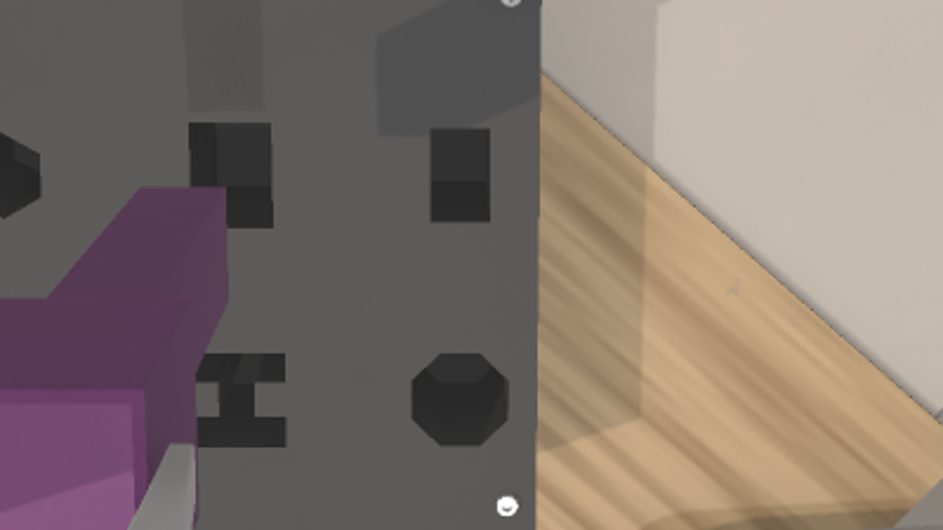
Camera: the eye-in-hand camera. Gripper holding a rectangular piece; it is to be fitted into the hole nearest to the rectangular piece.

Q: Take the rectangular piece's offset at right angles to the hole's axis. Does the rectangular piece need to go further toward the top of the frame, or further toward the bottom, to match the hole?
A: Further toward the bottom
